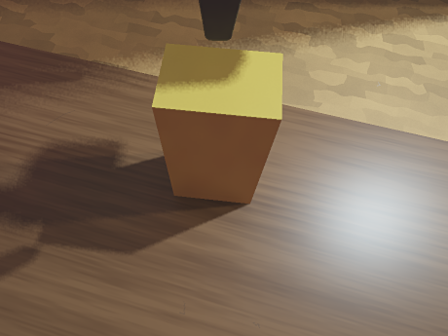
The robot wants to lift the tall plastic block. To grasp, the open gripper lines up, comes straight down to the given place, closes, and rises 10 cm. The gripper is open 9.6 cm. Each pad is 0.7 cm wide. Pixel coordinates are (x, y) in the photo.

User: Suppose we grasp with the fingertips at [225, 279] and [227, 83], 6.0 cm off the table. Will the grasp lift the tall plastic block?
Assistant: Yes.
